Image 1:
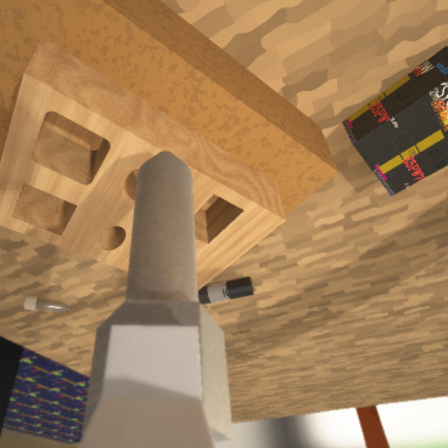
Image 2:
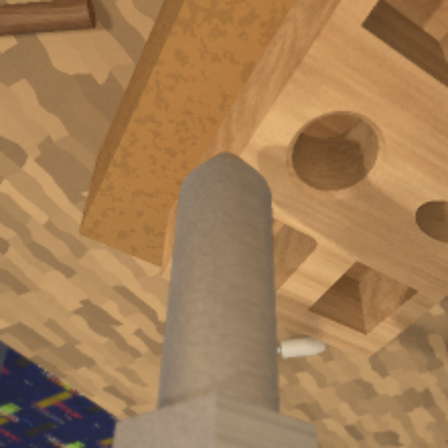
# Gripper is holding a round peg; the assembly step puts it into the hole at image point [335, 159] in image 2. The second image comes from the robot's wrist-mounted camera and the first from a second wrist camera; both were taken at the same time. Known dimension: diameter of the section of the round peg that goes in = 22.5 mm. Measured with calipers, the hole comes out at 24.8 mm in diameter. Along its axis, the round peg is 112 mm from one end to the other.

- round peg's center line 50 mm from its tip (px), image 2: (221, 313)
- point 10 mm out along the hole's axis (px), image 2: (338, 180)
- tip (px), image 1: (165, 159)
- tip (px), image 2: (226, 166)
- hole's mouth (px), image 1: (147, 189)
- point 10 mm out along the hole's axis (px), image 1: (146, 202)
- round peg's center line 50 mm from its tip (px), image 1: (163, 247)
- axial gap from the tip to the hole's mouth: 17.0 mm
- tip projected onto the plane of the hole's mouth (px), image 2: (227, 129)
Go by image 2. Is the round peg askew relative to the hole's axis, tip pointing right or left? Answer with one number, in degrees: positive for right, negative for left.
0
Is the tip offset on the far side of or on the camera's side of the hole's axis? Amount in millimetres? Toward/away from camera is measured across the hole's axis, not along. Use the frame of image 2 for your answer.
camera's side, 12.6 mm
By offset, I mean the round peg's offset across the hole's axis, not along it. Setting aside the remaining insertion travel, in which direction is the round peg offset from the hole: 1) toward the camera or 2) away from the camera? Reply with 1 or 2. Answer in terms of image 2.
1
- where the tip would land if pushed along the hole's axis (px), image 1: (166, 136)
